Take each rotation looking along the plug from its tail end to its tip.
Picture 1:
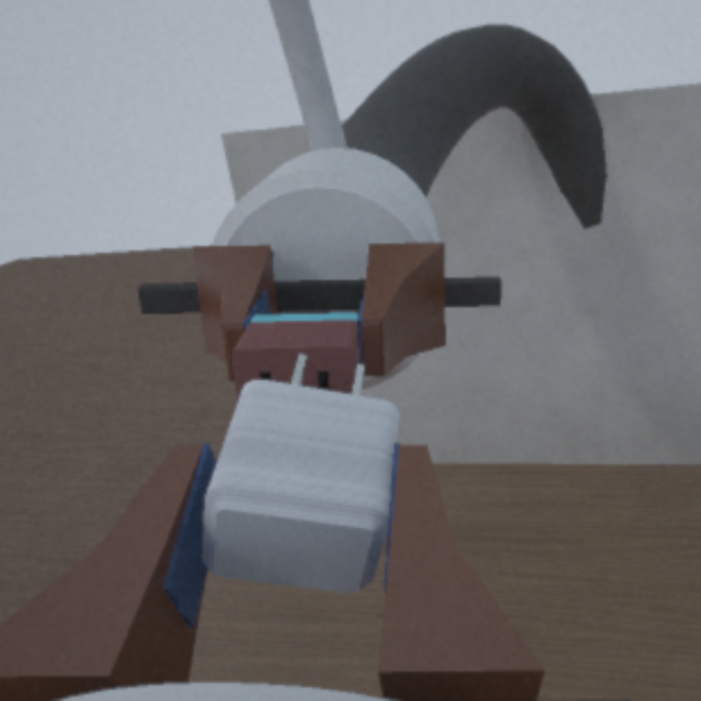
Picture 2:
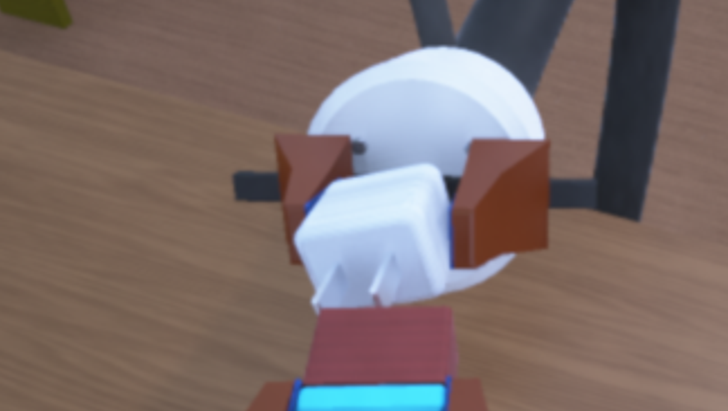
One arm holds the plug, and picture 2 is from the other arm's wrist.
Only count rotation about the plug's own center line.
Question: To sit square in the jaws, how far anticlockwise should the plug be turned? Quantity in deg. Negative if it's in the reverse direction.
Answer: 13
